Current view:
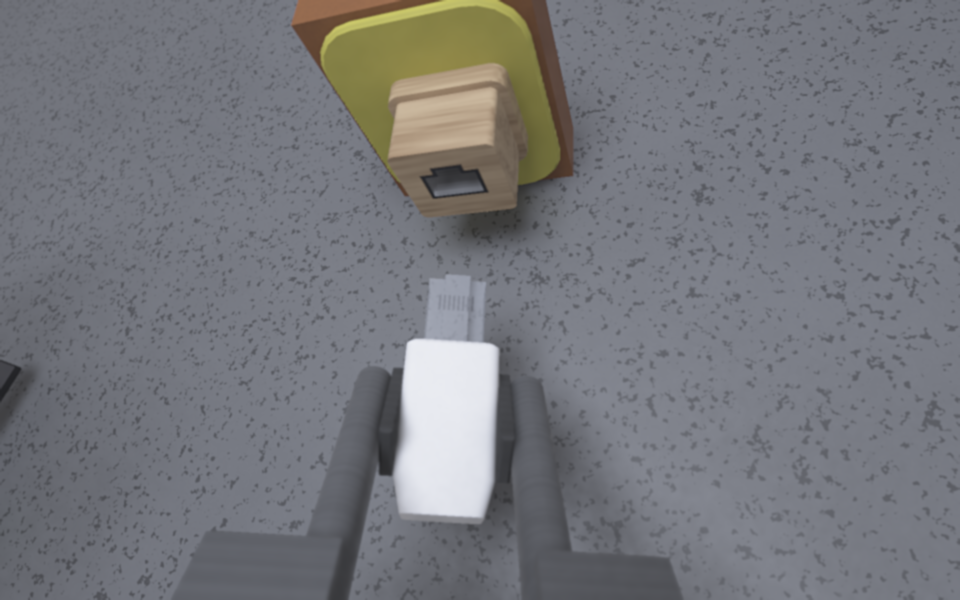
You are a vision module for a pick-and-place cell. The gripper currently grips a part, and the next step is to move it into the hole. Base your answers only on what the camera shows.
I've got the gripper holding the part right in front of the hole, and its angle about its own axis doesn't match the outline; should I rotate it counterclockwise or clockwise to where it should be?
Rotate it 20° counterclockwise.
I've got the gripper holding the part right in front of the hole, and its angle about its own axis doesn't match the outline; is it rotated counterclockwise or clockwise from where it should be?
It's rotated 20° clockwise from where it should be.
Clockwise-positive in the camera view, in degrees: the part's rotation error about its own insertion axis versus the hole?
20°
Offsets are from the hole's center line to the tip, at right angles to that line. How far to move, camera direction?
2.8 mm away from the camera.
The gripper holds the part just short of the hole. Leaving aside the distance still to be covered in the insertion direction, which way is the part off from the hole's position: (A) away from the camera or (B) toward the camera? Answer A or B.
B
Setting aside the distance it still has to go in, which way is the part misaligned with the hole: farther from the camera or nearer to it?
Nearer
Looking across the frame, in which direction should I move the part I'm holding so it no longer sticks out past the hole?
To the left.
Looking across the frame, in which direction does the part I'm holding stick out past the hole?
To the right.
